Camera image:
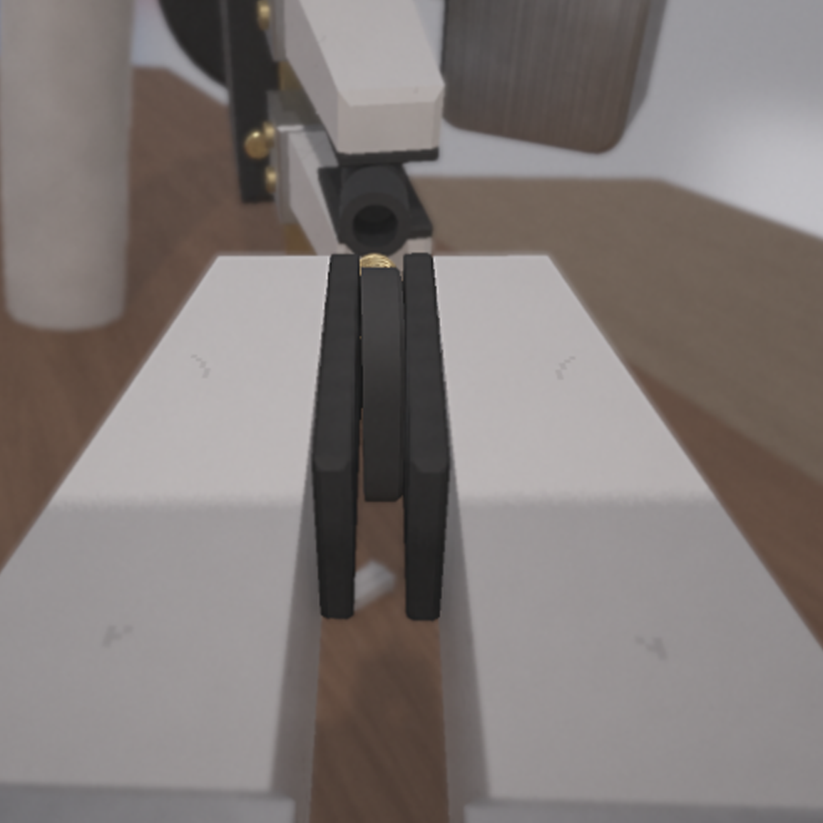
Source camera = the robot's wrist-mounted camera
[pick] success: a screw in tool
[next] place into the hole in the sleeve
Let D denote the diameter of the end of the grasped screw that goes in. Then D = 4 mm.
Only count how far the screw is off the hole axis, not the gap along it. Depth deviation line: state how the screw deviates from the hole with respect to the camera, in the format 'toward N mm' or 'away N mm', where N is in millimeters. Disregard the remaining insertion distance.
toward 6.2 mm
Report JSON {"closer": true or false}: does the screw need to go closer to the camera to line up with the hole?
{"closer": false}
